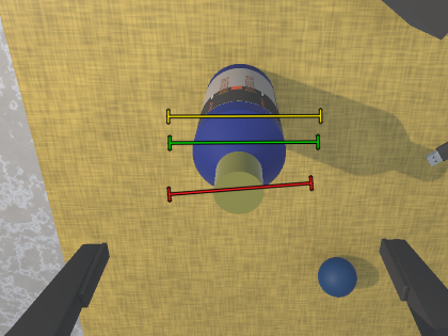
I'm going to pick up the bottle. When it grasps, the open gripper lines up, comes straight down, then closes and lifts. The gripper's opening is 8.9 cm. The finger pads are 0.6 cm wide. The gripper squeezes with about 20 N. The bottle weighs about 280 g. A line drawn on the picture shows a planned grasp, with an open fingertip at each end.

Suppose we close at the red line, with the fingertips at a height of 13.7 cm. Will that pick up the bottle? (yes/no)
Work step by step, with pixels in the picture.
Open fingertips: [169, 194] and [311, 183]
Way in: clear.
The fingers overlap it by 2.5 cm from their tips.
They meet a corner or a slope.
That's too steep for friction to hold.
Answer: no
